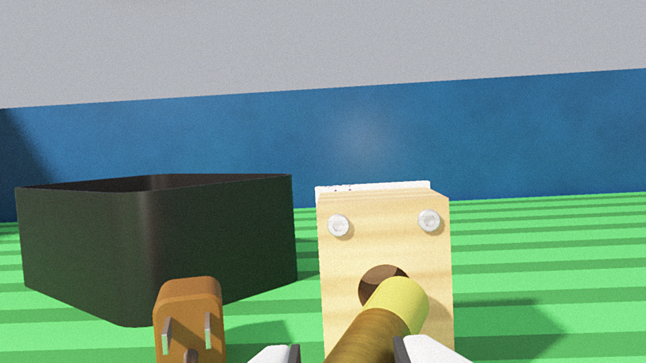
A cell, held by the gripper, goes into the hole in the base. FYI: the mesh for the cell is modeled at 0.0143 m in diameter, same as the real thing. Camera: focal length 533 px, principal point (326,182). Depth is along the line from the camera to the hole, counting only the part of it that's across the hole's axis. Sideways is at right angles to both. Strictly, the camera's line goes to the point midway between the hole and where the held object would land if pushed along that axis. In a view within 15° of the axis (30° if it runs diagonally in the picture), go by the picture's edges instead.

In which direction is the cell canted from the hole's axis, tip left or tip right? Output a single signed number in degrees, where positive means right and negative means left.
23
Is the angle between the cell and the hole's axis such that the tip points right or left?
right
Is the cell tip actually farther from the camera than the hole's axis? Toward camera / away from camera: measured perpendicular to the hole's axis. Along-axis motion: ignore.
yes
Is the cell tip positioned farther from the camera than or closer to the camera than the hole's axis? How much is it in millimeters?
farther, 3 mm
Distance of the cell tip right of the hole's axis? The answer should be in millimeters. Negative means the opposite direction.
3
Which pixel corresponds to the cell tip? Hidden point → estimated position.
(402,301)
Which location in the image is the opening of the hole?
(385,291)
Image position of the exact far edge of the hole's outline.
(394,316)
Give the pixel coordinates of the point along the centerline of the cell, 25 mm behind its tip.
(373,349)
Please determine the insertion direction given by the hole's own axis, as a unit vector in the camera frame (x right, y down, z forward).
[0.01, -0.08, 1.00]
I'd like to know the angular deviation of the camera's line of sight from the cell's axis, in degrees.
28°
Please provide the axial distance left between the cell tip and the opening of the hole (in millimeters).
5 mm
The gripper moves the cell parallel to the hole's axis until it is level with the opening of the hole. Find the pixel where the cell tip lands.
(399,296)
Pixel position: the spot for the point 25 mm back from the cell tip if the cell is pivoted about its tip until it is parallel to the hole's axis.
(417,337)
